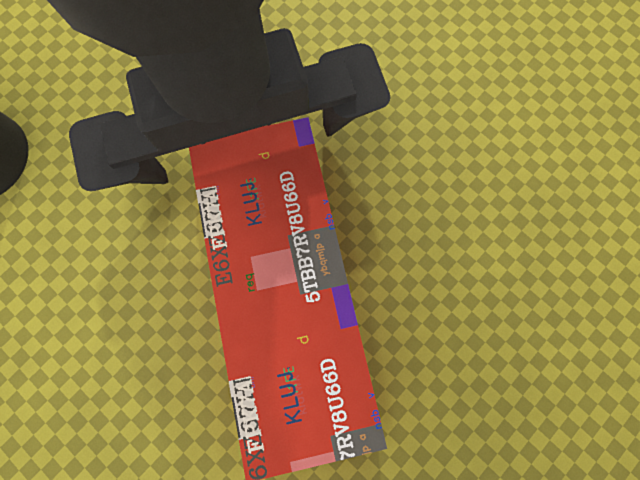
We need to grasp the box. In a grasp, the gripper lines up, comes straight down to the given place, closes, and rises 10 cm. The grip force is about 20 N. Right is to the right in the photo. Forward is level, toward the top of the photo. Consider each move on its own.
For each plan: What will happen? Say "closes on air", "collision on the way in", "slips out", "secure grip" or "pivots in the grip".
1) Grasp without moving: secure grip
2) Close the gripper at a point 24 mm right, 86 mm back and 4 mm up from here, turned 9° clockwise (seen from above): secure grip
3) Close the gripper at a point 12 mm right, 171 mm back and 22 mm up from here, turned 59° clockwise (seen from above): slips out
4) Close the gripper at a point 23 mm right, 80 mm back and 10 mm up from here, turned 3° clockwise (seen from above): secure grip
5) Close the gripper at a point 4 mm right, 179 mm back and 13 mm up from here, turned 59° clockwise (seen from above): slips out
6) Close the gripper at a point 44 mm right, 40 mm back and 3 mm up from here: collision on the way in
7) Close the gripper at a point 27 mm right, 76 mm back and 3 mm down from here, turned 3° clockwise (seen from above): secure grip
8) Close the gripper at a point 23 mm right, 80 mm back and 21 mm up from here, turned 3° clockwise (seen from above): secure grip
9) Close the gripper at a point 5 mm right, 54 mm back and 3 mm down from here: secure grip
